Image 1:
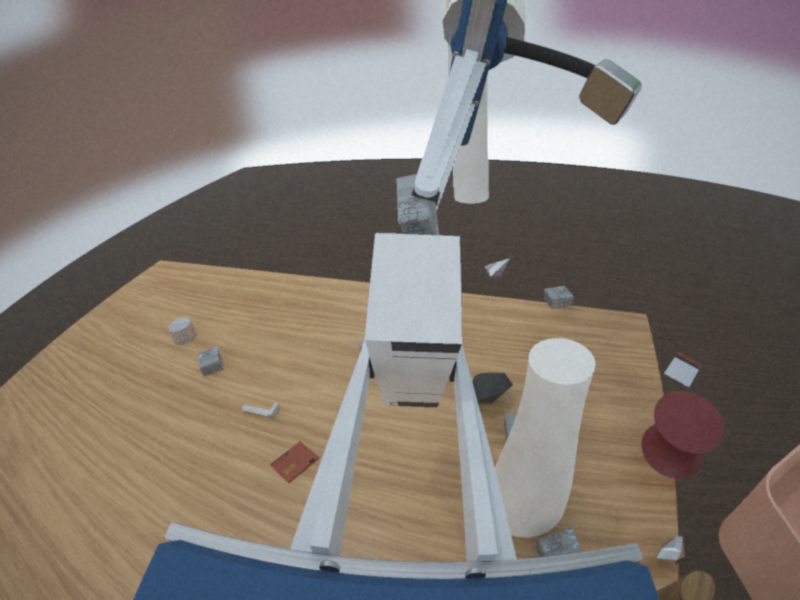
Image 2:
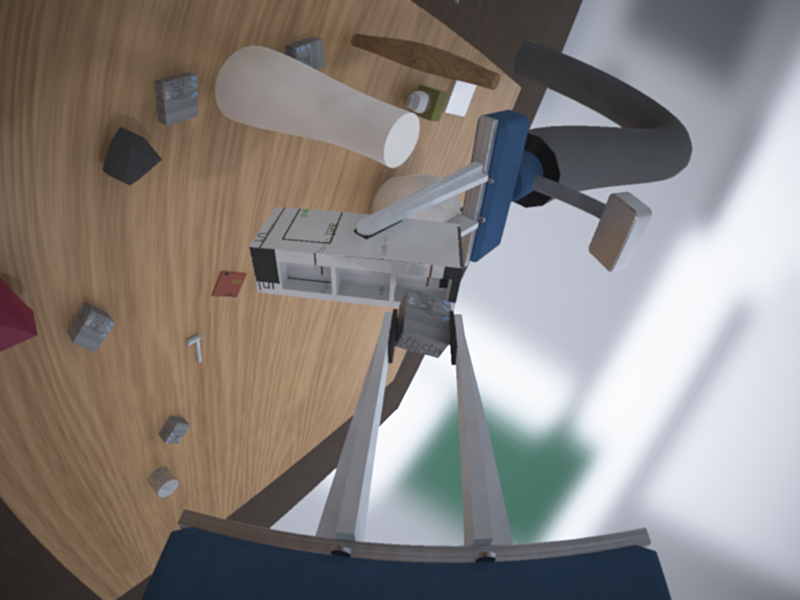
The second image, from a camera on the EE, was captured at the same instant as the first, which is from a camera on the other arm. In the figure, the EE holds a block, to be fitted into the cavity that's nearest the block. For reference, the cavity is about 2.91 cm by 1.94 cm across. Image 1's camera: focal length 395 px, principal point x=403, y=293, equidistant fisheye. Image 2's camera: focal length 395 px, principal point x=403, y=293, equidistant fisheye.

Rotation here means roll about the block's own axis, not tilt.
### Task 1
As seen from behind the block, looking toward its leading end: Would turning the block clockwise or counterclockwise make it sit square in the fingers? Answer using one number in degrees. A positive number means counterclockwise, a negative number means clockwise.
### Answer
21

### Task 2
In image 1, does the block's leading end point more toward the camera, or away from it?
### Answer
Toward
